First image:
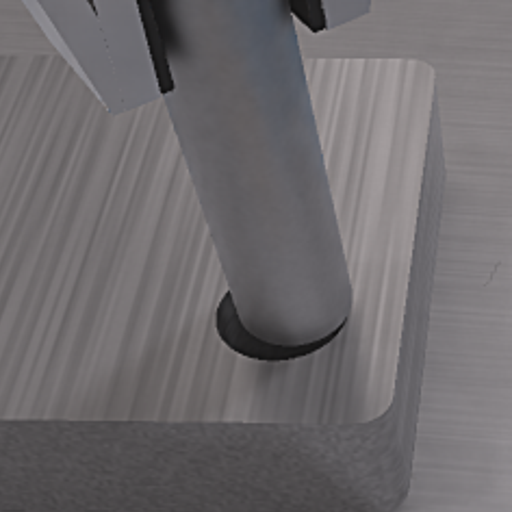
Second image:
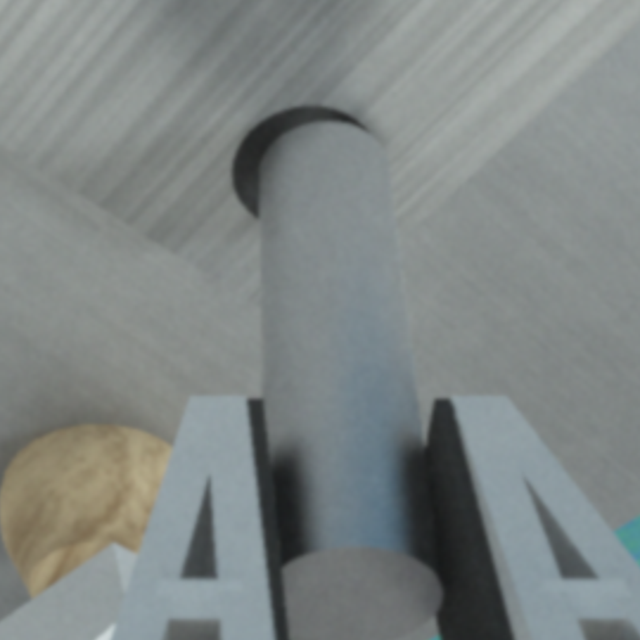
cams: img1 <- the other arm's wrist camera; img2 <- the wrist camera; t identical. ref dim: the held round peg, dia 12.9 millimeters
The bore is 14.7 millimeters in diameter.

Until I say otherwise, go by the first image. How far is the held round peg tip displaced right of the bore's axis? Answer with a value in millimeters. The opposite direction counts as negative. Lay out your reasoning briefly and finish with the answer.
Leading end at [295, 299], bore at [282, 312]
Gap along the axis ≈ 0.8 mm
Pushed straight in, it lands at [296, 305]
Its miss has a component of 15.3 px right
Scale that way ≈ 9.1 px/mm
Offset = 15.3 / 9.1 = 1.7 mm
=> 1.7
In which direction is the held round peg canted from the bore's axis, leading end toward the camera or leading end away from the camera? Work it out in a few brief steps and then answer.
If it were straight, the held round peg would be seen about 47° from end-on
It's seen about 40° from end-on
Its rear end leans 47 - 40 = 7° toward the camera, so its leading end points away from the camera
=> Away
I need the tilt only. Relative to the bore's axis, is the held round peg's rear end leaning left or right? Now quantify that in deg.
1° left
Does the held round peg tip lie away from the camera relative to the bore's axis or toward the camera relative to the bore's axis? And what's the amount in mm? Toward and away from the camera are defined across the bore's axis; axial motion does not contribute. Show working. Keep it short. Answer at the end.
The first image: leading end at [295, 299], bore at [282, 312]
The second image: leading end at [324, 174], bore at [305, 170]
Let g be the gap along the axis, d the offset away from the first image's camera, and s the offset to the right in the first image
s ≈ 1.7 mm
In the first image it looks 1.0 mm out along the axis: 0.72 g + 0.69 d - 0.01 s = 1.0
In the second image it looks 0.8 mm out along the axis: 0.55 g - 0.7 d + 0.45 s = 0.8
Solving: g = 0.8 mm, d = 0.6 mm
=> 0.6 mm away
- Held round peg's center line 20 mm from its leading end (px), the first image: [258, 169]
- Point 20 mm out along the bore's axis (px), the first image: [245, 168]
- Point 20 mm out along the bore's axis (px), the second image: [326, 293]
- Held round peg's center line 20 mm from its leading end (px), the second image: [333, 315]
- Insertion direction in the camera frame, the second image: [0.00, -0.65, 0.76]
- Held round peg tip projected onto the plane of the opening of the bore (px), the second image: [323, 169]
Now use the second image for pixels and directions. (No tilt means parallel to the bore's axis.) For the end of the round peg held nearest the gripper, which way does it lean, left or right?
left
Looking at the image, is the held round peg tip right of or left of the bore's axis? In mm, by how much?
1.8 mm right
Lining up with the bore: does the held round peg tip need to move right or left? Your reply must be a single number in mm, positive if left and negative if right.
1.8
